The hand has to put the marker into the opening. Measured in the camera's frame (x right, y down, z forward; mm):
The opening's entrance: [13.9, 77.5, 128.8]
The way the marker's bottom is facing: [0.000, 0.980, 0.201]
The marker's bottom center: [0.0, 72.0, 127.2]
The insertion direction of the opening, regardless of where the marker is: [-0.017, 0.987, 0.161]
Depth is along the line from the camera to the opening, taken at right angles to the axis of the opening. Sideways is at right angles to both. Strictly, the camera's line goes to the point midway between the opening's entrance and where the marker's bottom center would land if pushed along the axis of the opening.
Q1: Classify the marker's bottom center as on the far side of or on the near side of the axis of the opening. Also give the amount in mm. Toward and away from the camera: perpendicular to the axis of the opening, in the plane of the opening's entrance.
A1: 1.7 mm to the near side
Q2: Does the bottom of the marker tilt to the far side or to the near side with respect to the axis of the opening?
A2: Far side
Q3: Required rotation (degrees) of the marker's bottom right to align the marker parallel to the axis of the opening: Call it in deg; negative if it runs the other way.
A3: -1
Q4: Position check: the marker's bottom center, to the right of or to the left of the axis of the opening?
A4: Left
